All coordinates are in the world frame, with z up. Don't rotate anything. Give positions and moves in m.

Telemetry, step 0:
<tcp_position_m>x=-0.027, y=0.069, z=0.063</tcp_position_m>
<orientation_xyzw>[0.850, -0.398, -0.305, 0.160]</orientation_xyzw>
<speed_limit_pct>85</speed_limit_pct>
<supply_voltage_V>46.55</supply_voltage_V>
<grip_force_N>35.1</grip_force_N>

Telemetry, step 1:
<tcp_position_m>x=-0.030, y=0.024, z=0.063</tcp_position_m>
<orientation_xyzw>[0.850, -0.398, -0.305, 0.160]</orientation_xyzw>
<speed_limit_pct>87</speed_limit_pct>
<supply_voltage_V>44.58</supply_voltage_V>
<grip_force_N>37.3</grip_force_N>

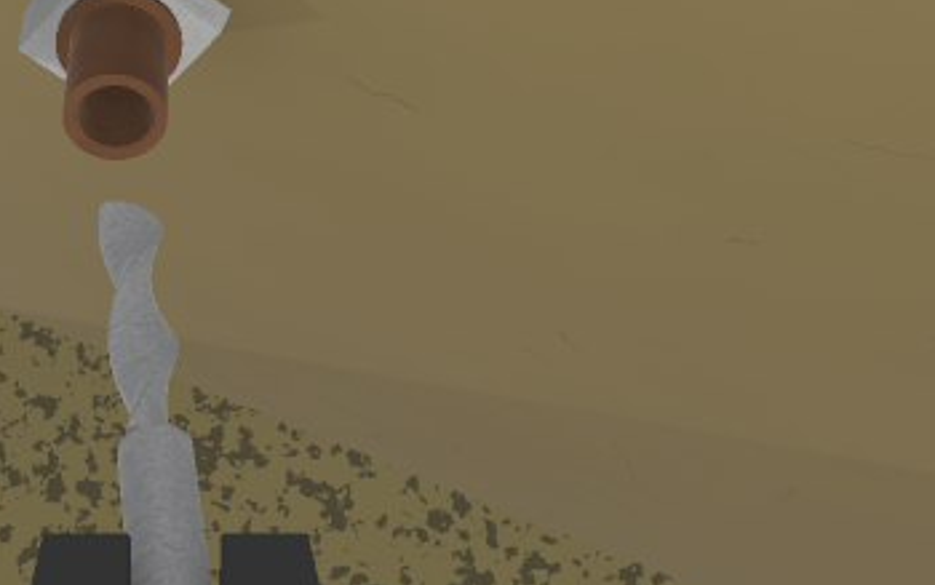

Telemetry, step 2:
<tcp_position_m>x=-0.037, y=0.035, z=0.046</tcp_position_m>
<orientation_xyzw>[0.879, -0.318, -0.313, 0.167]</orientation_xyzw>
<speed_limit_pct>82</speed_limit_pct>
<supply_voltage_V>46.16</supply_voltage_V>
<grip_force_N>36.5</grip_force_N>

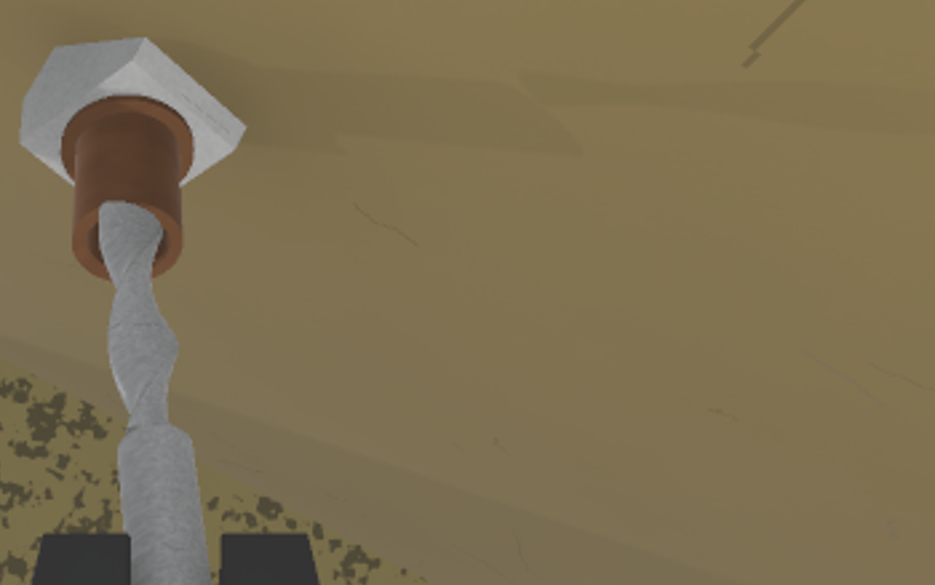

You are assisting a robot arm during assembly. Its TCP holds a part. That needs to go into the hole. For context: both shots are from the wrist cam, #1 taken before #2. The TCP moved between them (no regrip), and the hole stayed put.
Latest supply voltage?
46.16 V
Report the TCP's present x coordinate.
-0.037
